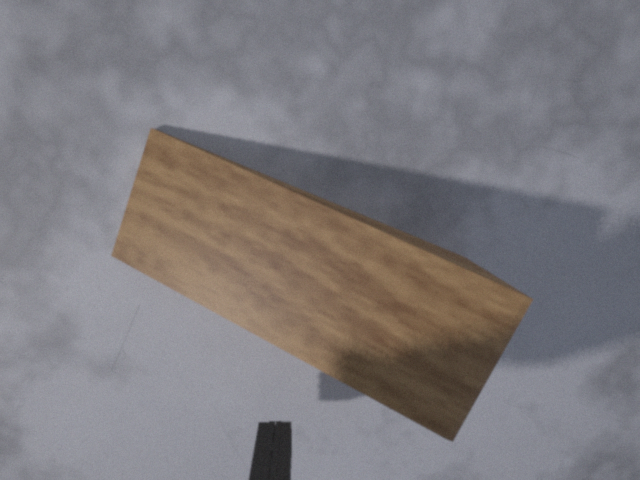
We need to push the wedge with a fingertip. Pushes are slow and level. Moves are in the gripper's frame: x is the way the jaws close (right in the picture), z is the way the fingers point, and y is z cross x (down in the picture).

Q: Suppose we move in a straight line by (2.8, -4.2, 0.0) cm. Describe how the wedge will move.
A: It slides, and turns counterclockwise by about 15° (seen from above).

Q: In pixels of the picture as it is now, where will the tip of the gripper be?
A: (360, 320)

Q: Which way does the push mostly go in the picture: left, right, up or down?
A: up
